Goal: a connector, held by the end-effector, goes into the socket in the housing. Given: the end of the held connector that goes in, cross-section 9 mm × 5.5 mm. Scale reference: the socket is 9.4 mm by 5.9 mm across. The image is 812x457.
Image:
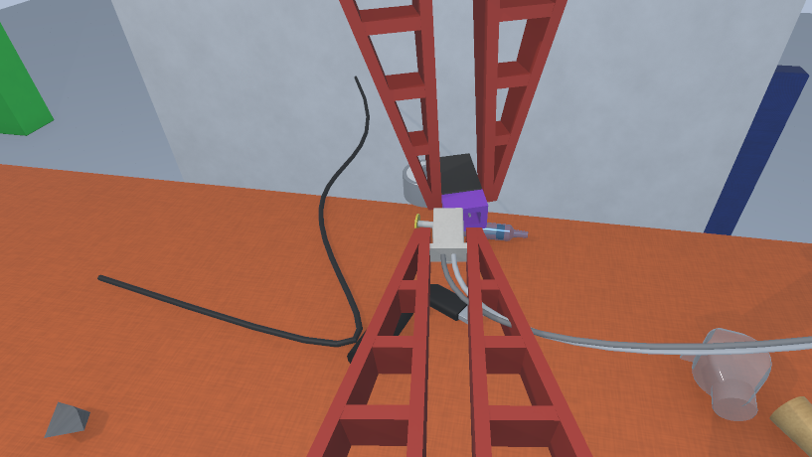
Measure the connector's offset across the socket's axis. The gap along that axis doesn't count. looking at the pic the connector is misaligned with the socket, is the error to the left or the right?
to the left

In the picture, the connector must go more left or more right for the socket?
More right

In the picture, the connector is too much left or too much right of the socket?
Too much left

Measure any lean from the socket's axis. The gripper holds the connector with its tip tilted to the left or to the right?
The tip is tilted to the right.

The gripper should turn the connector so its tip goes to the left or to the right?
So the tip goes to the left.

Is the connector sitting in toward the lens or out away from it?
in

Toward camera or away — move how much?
7.1 mm away from the camera.

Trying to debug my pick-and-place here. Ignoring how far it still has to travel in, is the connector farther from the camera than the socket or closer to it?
Closer
